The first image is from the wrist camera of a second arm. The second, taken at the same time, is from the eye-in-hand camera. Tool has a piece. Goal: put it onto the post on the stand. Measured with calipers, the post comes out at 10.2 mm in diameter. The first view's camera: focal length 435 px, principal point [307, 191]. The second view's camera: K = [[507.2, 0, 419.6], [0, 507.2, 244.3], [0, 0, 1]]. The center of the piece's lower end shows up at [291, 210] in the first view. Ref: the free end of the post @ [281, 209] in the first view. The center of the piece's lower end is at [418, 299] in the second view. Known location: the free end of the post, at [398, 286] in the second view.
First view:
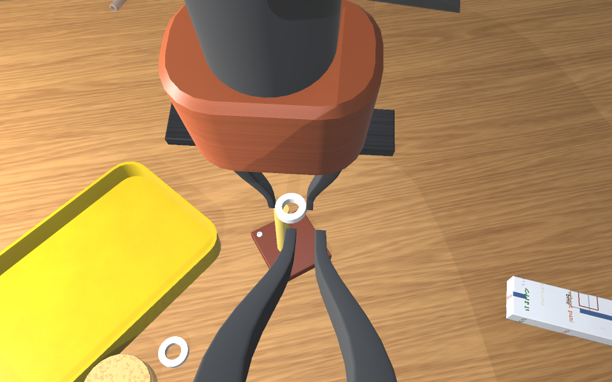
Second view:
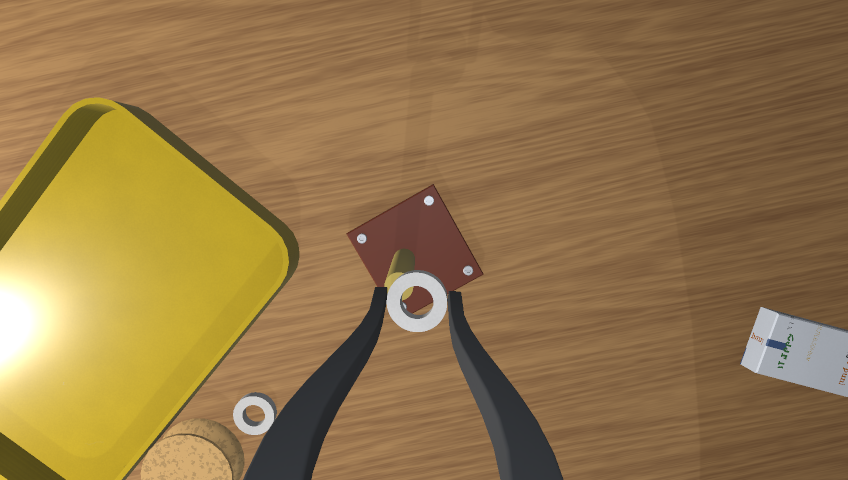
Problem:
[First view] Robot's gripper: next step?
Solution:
Swing the piece's tail end 6° right, pivoting on its leading end. Move the piece 6.6 mm left and 3.7 mm farther from the camera. Then push it straight on.
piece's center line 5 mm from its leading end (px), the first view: [290, 206]
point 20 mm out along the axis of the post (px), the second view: [396, 300]
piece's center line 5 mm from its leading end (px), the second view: [416, 302]
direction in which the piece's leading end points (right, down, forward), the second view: [0.10, -0.12, 0.99]
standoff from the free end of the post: 4.8 mm
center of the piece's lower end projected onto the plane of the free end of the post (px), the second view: [418, 295]
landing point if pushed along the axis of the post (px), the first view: [291, 213]
